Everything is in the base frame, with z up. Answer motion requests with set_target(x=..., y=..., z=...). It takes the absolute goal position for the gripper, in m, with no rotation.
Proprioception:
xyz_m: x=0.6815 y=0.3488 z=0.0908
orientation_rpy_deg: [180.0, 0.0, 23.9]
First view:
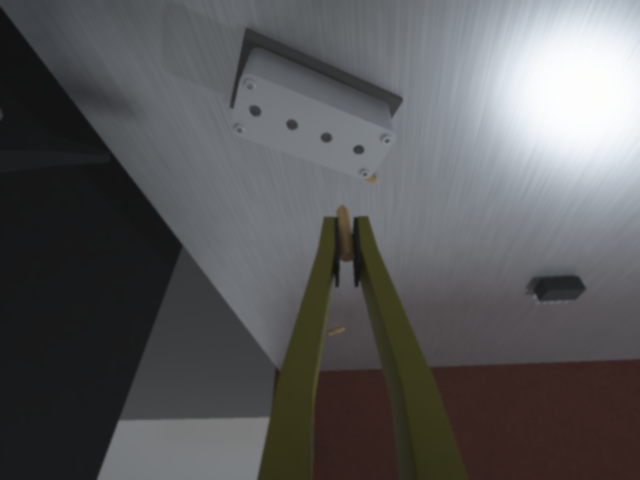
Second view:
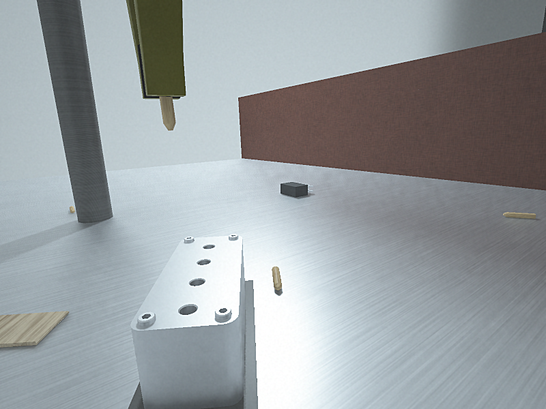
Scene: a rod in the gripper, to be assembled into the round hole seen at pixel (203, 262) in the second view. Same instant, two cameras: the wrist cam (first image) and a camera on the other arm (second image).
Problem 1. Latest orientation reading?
[180.0, 0.0, 23.9]
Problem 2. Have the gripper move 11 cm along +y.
set_target(x=0.6815, y=0.4588, z=0.0908)
